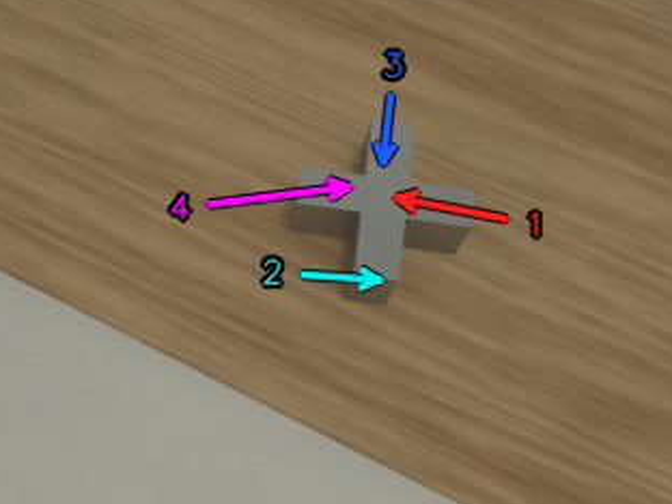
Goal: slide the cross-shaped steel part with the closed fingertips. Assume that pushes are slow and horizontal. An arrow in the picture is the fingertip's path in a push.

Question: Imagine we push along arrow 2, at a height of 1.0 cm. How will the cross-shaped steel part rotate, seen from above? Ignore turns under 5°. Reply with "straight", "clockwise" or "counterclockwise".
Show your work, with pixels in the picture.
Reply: The push goes from [303, 274] to [378, 280].
In the picture, it goes mostly right.
The center of mass is at [378, 211].
The push's line passes below the center of mass.
Pushing right, below the center of mass, turns it counterclockwise.
Answer: counterclockwise
